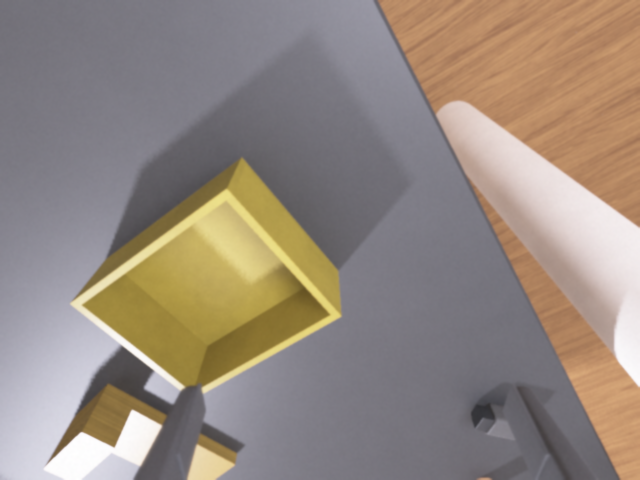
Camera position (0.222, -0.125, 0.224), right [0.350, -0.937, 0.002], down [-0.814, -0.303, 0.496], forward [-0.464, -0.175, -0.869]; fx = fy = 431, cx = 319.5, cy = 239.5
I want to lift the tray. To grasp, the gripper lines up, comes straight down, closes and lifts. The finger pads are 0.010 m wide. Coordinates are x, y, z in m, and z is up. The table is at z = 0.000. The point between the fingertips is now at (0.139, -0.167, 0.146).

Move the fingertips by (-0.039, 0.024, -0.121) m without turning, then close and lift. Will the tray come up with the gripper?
Yes.

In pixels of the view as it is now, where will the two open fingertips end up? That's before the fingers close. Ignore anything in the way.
(195, 251) and (343, 252)

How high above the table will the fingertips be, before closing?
0.025 m

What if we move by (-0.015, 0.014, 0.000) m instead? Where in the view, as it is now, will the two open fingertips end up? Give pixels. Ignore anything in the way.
(142, 418) and (432, 419)

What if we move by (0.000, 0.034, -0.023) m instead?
(110, 307) and (380, 308)

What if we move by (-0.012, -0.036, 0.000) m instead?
(314, 453) and (587, 454)

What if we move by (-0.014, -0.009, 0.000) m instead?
(224, 436) and (506, 436)

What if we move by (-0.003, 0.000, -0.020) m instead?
(216, 349) and (476, 350)

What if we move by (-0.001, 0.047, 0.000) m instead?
(14, 354) and (339, 355)
